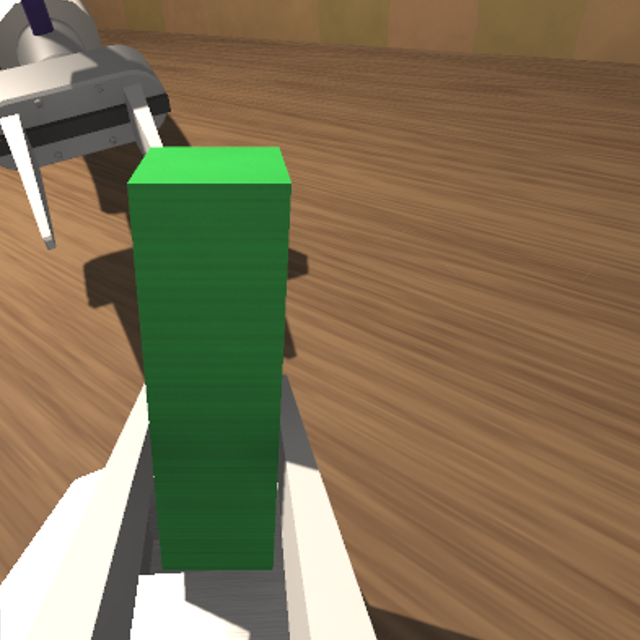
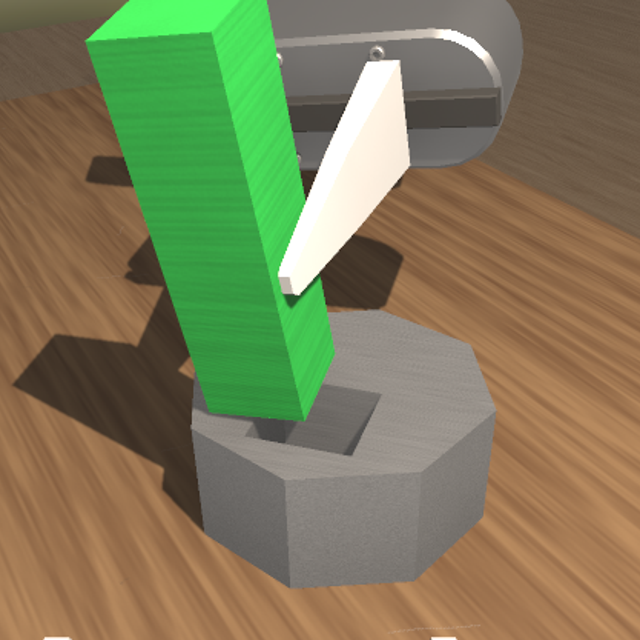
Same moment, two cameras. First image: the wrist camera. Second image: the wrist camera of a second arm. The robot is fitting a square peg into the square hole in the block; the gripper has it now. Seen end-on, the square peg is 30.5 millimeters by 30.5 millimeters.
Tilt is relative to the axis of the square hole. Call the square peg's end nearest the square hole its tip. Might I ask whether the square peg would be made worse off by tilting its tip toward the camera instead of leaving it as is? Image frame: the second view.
No
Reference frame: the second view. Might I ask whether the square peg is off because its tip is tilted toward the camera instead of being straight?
No
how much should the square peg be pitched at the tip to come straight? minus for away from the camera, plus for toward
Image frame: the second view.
+6°
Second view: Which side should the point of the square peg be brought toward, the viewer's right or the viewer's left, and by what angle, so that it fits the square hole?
The viewer's left, 9°
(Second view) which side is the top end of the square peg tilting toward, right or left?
left
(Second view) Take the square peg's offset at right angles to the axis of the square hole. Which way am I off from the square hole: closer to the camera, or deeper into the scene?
Deeper into the scene.
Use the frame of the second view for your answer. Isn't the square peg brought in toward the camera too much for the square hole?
No
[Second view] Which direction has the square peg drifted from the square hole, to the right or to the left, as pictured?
It has drifted to the left.
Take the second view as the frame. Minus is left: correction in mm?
12.2 mm
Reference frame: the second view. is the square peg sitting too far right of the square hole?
no
